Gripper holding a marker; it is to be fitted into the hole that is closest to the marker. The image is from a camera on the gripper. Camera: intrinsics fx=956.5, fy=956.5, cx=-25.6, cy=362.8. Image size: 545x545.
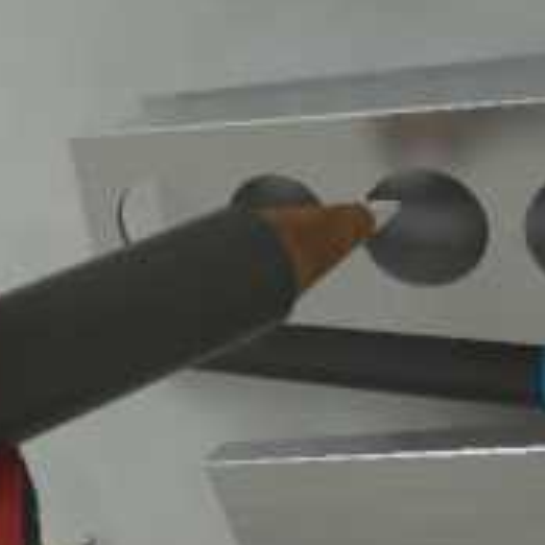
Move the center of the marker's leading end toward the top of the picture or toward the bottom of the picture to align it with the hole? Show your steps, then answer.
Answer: Leading end at (395, 205), hole at (421, 229)
Gap along the axis ≈ 5.9 mm
Pushed straight in, it lands at (410, 192)
Its miss has a component of 32.5 px toward the top of the picture
Scale that way ≈ 6.05 px/mm
Offset = 32.5 / 6.05 = 5.4 mm
Answer: down
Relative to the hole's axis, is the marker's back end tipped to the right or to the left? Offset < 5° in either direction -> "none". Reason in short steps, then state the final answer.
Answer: Leading end at (395, 205)
50 mm back along its center line: (122, 321)
If it were straight, that would be at (224, 354)
The difference has a component of 120.5 px to the left
At about 7.48 px/mm, that's 120.5 / 7.48 = 16.1 mm
Its back end leans asin(16.1 / 50) = 19° that way, so its leading end points to the right
Answer: left
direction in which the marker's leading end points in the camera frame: [0.87, -0.36, 0.34]
